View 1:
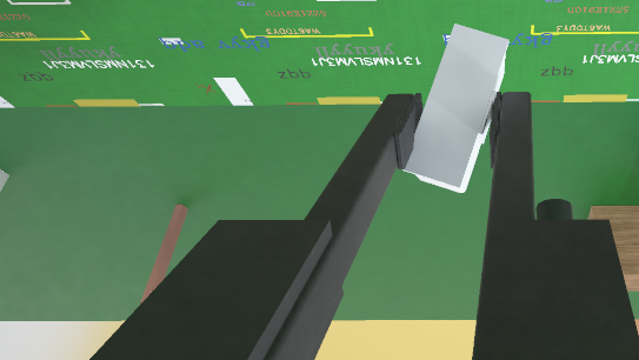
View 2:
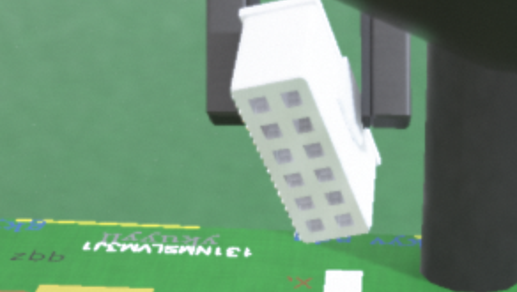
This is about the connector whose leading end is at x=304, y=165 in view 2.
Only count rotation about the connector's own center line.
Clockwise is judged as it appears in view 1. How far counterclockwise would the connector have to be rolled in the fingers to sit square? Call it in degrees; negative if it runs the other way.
18
